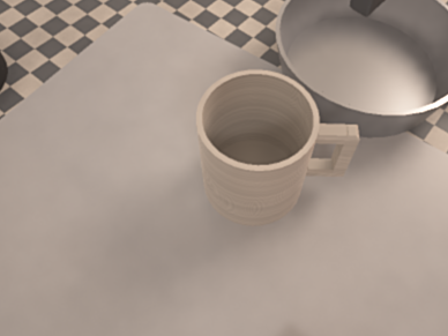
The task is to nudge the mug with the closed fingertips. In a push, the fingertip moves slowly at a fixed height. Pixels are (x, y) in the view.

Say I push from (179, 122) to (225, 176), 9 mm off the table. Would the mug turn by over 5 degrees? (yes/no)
yes
